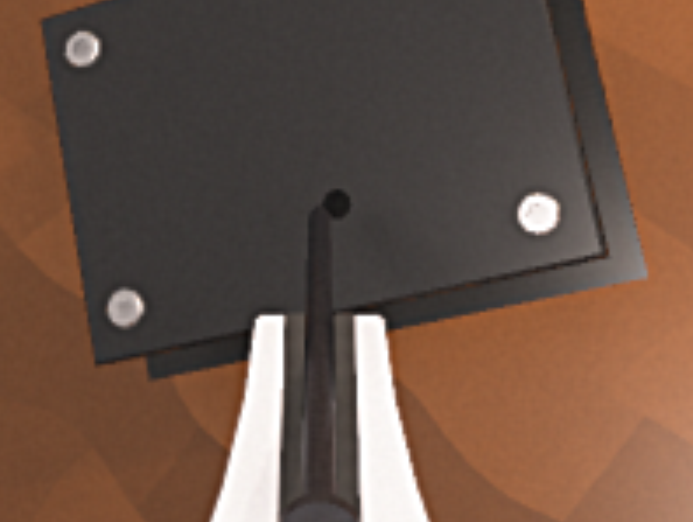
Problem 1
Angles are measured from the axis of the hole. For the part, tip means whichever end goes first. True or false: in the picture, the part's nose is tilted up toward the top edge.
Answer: True
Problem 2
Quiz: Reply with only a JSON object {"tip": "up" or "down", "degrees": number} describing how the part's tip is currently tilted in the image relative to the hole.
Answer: {"tip": "up", "degrees": 22}
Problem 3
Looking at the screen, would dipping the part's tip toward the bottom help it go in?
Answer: Yes
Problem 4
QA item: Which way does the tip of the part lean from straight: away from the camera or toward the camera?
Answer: The tip leans 24° away from the camera.
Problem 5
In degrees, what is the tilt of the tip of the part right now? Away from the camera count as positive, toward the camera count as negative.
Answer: +24°
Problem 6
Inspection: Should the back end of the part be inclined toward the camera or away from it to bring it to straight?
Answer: The back end should be inclined 24° away from the camera.
